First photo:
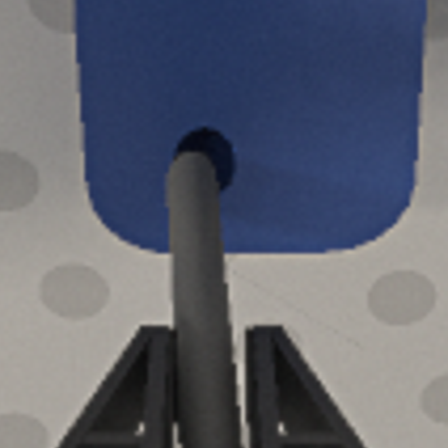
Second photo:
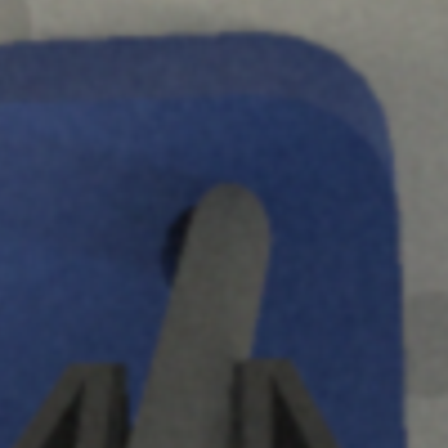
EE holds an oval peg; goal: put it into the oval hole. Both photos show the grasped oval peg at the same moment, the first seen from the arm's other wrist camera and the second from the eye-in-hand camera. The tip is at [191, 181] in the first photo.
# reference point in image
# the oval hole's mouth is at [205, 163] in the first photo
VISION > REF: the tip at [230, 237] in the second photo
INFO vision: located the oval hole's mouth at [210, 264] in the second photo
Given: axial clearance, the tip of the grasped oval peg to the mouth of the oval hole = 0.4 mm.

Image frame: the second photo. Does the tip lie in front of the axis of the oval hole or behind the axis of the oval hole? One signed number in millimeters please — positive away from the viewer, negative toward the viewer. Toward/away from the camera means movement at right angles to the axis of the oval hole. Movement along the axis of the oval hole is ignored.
-3
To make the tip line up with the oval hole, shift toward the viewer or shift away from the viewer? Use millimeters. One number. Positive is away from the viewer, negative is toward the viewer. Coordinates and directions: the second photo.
3
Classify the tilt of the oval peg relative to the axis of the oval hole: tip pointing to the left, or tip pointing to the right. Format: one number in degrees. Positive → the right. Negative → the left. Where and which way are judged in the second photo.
4
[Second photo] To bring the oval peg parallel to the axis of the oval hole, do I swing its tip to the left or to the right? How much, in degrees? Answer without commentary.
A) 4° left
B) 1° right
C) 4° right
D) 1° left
A
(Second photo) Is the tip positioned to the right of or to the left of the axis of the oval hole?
right
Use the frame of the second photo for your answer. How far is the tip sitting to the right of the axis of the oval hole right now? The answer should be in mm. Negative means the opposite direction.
2
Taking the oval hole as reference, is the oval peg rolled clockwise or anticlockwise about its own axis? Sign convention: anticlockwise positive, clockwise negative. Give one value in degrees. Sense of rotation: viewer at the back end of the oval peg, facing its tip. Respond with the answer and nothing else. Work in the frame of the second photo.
-1
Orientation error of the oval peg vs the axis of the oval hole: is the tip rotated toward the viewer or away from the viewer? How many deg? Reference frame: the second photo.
away, 1°
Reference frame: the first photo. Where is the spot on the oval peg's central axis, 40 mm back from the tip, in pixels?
[208, 411]
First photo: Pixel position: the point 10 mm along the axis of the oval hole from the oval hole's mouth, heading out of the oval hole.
[204, 208]
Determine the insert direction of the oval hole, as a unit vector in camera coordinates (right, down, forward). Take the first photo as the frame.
[0.00, -0.42, 0.91]
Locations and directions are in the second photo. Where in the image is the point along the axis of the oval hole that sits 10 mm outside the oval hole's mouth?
[206, 313]
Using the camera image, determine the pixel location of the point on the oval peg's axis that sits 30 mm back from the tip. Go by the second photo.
[196, 384]
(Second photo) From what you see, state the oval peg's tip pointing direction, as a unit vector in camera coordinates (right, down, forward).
[0.05, -0.35, 0.94]
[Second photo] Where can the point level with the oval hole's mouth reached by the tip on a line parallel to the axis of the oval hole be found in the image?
[230, 235]
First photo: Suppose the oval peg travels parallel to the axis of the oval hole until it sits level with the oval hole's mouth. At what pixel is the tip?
[191, 179]
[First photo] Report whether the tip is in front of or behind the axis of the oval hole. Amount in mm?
behind, 3 mm
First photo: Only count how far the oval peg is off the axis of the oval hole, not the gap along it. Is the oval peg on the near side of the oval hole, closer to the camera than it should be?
No
